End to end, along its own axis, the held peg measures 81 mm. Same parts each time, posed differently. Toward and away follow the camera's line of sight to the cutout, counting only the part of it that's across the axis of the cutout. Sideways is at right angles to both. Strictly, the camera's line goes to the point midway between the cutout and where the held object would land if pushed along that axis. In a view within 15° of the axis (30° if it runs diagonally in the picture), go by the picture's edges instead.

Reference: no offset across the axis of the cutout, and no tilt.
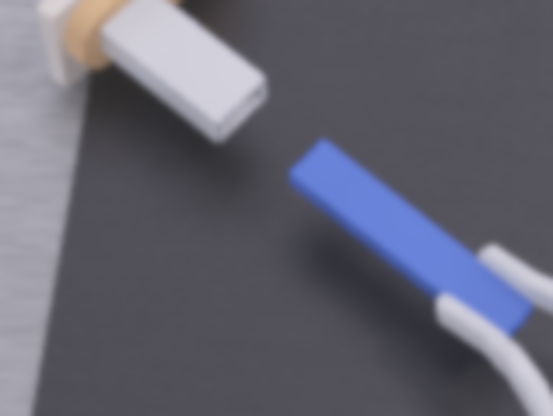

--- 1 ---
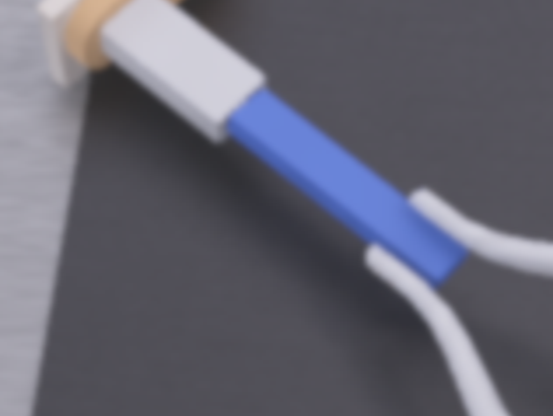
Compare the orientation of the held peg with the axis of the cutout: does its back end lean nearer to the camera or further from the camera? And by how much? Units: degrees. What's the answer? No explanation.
1° nearer

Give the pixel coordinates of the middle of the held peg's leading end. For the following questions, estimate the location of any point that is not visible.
(244, 108)

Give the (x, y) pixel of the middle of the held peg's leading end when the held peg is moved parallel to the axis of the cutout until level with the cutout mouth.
(241, 106)

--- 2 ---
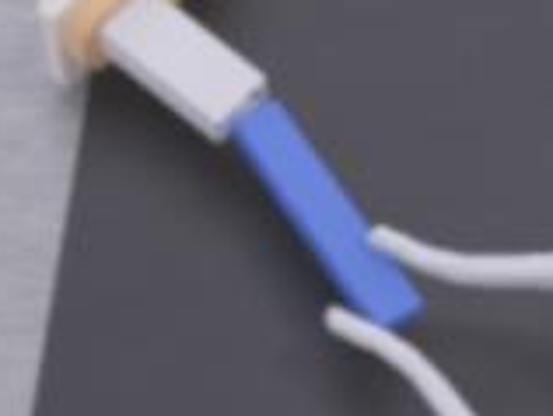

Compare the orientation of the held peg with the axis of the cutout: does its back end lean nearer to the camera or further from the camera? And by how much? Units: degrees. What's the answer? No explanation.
7° nearer

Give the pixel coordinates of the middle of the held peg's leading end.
(252, 114)

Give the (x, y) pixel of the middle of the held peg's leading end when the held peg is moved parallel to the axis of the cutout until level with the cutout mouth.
(245, 109)

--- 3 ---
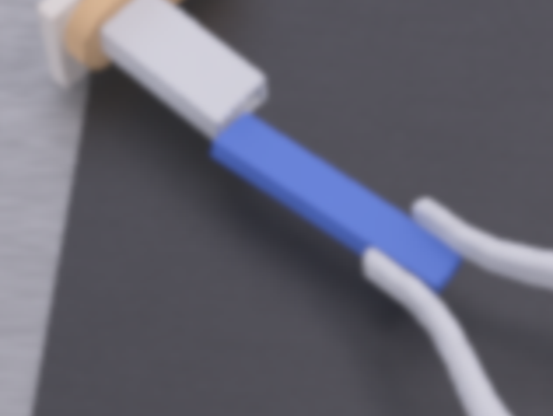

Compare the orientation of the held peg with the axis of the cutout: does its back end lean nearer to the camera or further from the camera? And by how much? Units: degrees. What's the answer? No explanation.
2° further

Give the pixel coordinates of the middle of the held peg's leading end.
(227, 132)

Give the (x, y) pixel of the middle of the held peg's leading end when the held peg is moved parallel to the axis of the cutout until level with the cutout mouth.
(225, 130)

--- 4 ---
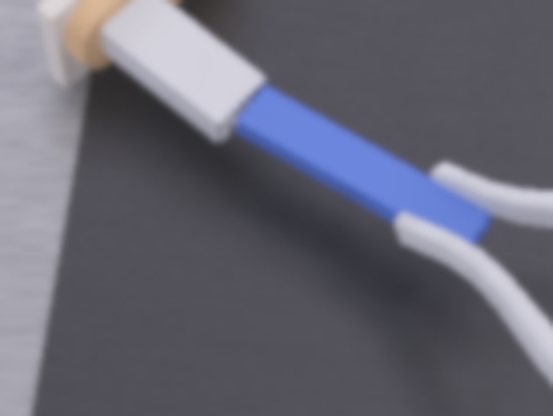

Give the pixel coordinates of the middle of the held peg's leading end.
(250, 108)

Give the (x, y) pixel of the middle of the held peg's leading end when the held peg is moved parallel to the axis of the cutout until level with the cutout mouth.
(245, 104)

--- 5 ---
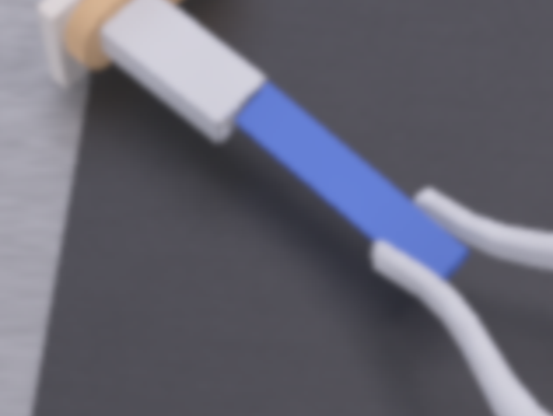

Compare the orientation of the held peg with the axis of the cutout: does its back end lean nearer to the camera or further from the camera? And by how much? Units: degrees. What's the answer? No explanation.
0°

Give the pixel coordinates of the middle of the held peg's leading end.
(252, 103)

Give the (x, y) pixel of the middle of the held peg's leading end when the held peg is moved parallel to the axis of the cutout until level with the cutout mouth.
(251, 102)

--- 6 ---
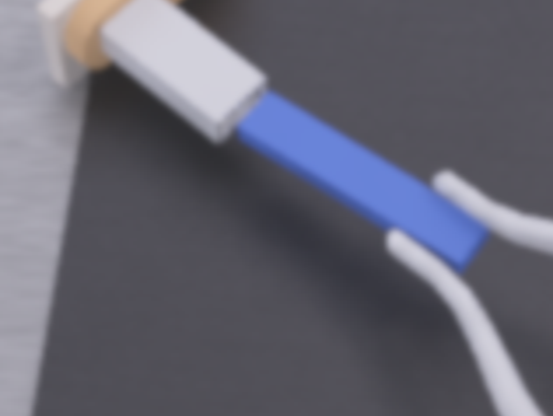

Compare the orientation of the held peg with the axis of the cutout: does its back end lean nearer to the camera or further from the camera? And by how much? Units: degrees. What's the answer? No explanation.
3° nearer

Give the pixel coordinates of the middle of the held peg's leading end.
(253, 114)

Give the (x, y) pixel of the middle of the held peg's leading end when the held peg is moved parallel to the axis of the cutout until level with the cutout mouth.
(242, 105)
